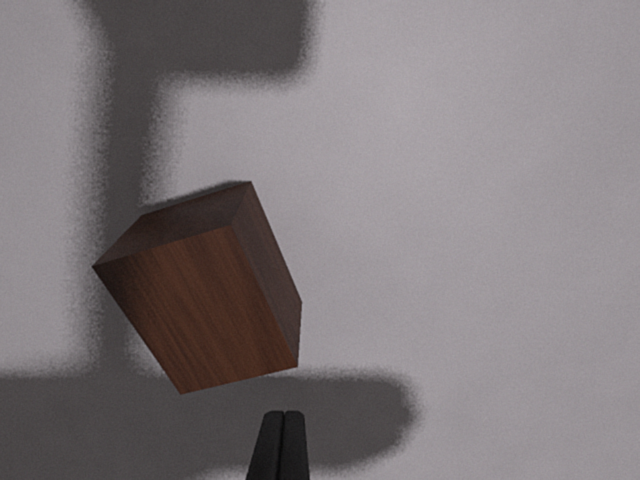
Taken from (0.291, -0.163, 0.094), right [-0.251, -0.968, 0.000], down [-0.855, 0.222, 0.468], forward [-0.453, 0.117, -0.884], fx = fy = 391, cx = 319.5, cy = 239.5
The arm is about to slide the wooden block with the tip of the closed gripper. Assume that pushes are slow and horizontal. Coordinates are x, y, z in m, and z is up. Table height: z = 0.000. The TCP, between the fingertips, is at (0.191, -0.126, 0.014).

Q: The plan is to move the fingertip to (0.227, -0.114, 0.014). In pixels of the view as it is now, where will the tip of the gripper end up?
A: (204, 343)

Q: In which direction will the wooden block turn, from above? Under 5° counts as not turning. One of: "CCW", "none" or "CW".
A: CW
